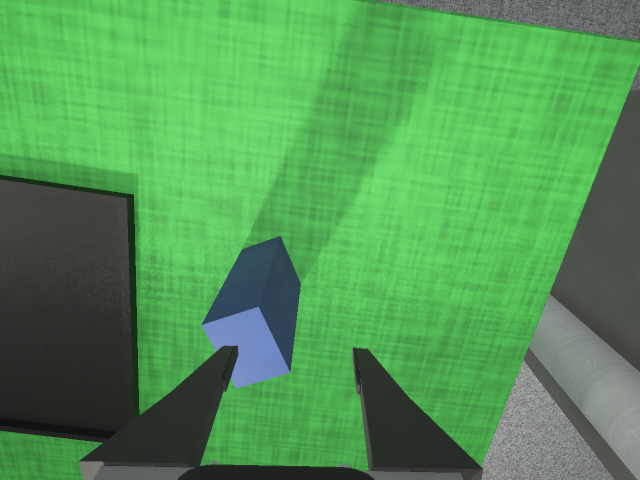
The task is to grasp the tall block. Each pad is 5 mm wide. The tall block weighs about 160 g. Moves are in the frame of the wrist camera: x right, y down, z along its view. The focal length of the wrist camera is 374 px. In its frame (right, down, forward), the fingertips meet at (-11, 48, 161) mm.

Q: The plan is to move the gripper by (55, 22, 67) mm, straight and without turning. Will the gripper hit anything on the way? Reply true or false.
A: false

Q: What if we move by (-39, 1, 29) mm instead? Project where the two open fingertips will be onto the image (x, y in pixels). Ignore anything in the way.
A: (174, 334) and (271, 336)
